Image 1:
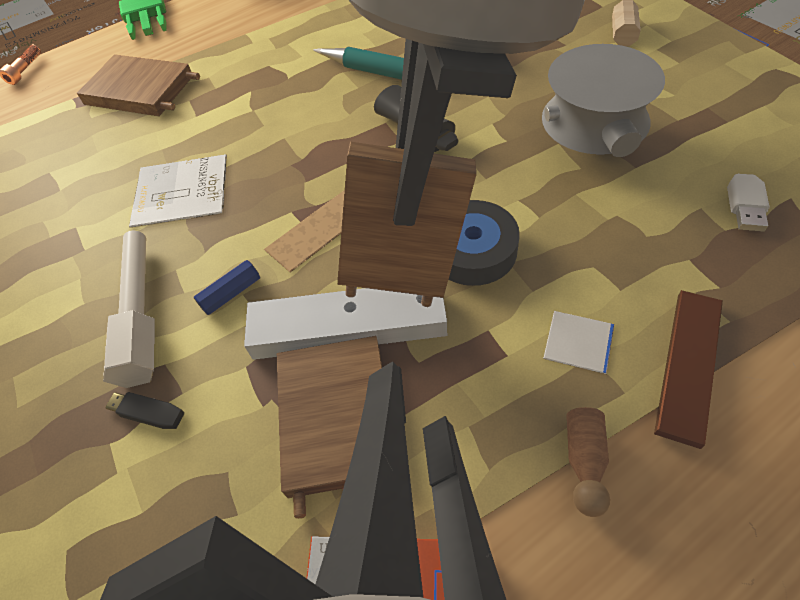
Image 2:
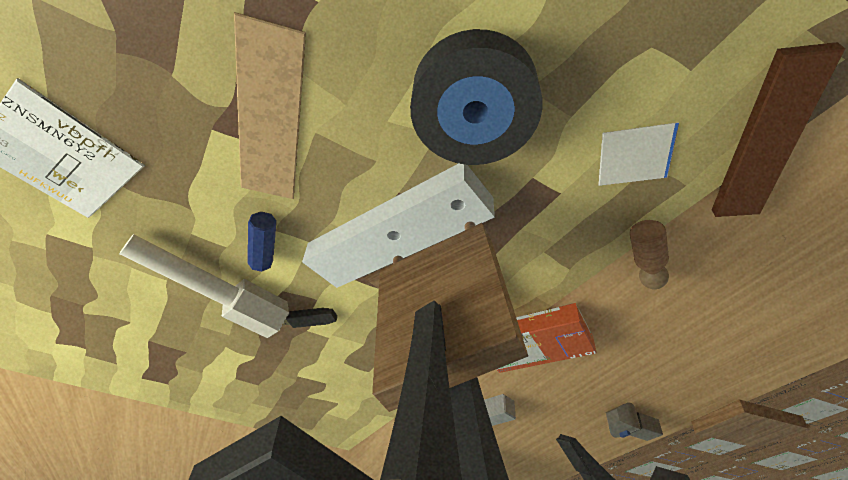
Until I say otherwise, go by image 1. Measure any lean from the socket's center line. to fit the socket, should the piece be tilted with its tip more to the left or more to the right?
right
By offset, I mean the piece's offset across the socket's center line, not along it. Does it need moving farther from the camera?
Yes.
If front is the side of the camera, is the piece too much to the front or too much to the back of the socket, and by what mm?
Too much to the front, 5.2 mm.
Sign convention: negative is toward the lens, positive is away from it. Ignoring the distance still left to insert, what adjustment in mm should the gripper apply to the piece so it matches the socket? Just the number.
5.2
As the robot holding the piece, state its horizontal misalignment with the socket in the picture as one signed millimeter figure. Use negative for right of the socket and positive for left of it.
-1.2 mm
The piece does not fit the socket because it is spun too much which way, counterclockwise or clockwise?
clockwise
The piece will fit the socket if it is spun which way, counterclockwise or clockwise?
counterclockwise
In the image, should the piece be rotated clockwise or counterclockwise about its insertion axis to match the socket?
counterclockwise
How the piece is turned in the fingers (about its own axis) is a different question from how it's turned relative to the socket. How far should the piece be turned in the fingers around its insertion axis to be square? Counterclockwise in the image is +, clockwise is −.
8°
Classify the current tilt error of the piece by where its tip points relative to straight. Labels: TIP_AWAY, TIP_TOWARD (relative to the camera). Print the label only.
TIP_TOWARD
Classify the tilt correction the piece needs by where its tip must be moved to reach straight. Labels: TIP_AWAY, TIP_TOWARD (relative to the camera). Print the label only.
TIP_AWAY
